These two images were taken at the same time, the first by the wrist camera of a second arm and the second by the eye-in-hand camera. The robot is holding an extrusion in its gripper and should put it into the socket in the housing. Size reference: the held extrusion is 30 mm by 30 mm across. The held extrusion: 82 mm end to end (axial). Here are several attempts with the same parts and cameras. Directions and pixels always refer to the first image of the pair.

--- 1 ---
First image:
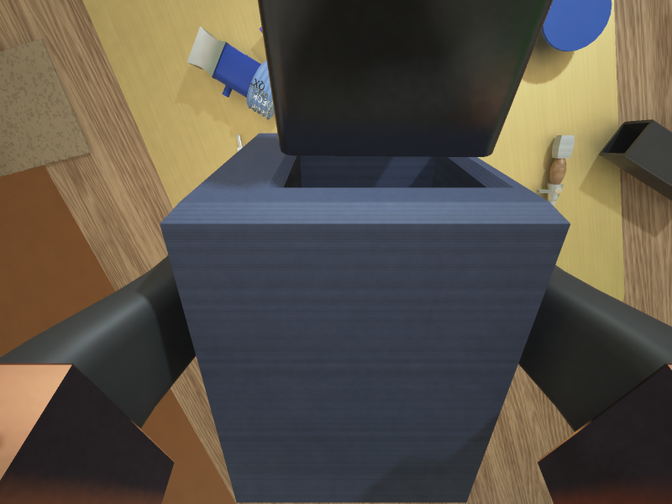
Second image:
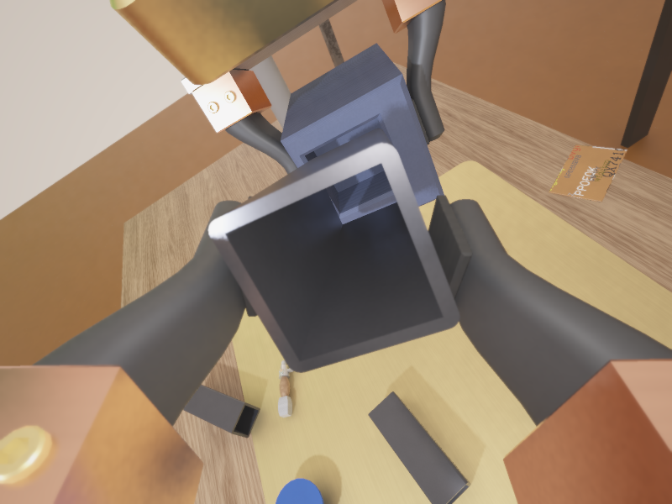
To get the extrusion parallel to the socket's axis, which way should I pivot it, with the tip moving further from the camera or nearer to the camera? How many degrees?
20.1° nearer
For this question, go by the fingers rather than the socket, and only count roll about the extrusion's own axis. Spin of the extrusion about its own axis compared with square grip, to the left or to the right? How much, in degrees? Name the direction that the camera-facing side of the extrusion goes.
24.7° right
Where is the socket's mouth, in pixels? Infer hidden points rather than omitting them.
x=376, y=158
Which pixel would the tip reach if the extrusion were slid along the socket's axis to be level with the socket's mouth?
x=376, y=158
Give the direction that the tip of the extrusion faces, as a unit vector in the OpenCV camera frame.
[0.01, 0.65, 0.76]

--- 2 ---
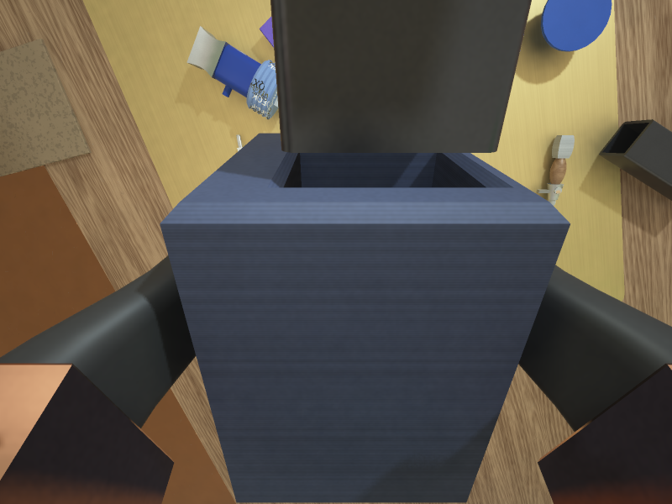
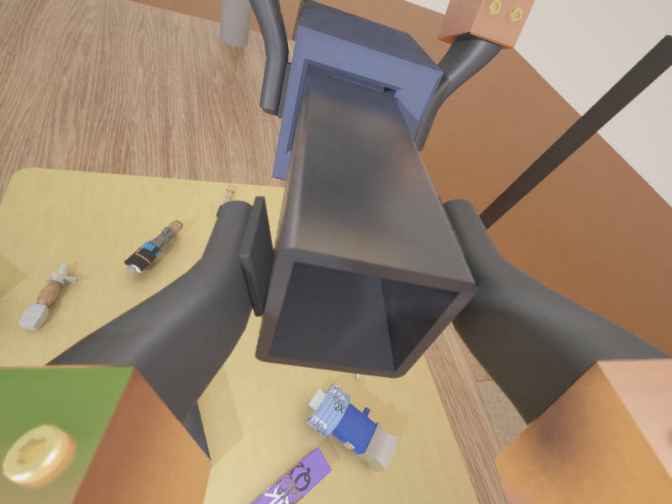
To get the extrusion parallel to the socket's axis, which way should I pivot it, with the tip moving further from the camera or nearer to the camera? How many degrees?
0.0°
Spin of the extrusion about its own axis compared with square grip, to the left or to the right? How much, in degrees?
15.6° left
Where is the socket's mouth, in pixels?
x=376, y=158
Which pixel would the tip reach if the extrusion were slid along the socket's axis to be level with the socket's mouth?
x=376, y=158
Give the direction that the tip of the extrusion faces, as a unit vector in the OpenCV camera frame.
[0.00, 0.87, 0.48]

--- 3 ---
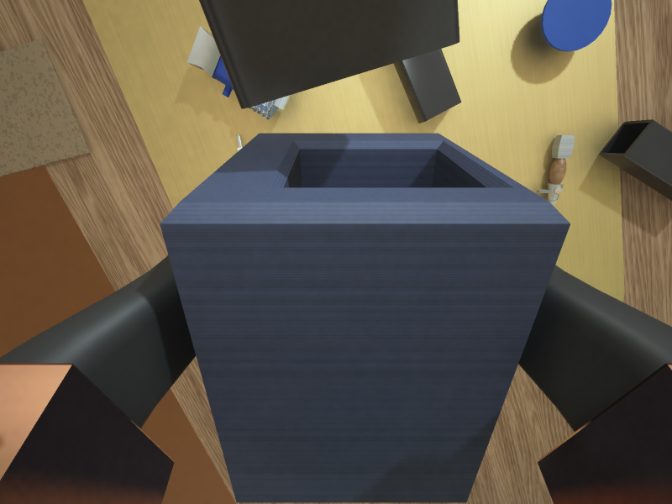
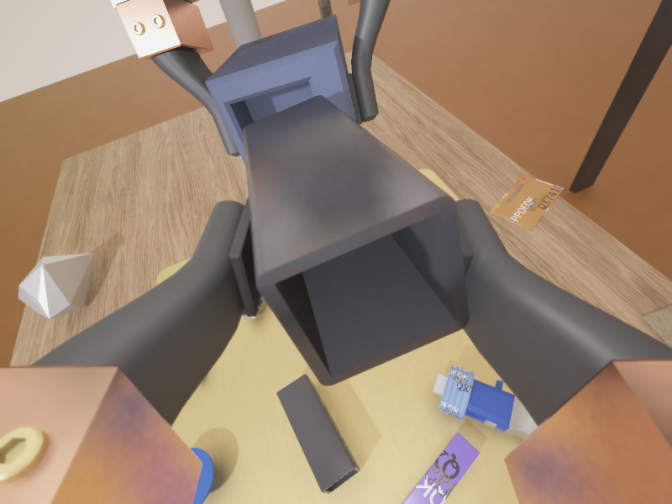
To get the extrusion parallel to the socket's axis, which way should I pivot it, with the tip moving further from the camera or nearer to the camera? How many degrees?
4.7° nearer
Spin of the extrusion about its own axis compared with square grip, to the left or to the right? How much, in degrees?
18.8° right
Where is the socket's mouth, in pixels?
x=376, y=158
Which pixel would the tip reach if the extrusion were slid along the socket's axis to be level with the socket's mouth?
x=339, y=155
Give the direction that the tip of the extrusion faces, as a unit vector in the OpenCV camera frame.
[0.26, 0.81, 0.52]
